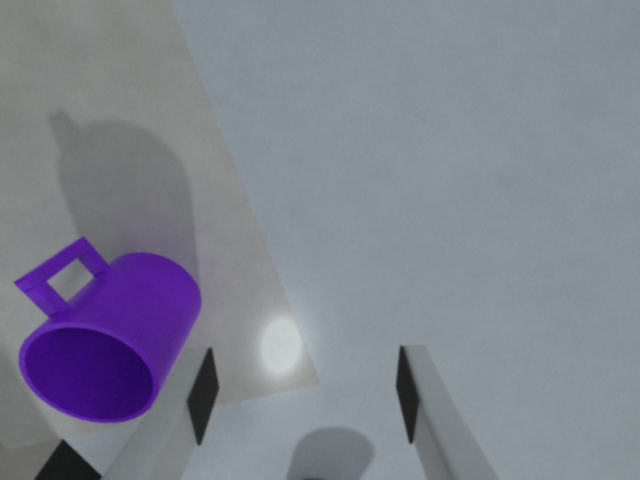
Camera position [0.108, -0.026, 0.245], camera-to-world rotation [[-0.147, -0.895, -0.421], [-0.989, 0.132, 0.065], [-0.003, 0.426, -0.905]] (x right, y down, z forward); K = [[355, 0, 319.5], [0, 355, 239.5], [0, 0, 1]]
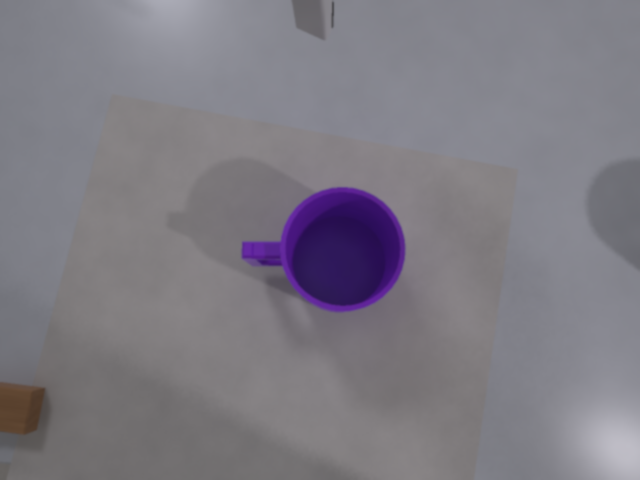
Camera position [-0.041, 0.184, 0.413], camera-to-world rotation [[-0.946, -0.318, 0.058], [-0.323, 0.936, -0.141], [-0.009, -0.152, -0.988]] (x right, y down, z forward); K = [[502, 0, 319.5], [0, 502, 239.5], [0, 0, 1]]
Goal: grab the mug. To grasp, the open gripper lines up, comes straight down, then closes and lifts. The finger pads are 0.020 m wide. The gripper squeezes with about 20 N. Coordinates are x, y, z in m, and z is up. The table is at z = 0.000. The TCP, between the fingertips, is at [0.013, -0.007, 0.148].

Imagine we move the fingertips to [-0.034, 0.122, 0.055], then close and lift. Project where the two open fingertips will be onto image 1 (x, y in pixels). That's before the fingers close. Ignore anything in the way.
[87, 335] and [183, 334]

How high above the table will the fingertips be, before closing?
0.055 m

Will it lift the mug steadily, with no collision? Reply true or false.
true

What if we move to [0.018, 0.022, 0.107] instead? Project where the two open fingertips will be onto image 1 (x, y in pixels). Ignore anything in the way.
[175, 300] and [316, 298]

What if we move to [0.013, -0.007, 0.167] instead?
[200, 411] and [408, 409]

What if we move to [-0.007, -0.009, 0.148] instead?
[233, 404] and [404, 403]

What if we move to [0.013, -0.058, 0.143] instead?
[353, 342] and [533, 340]
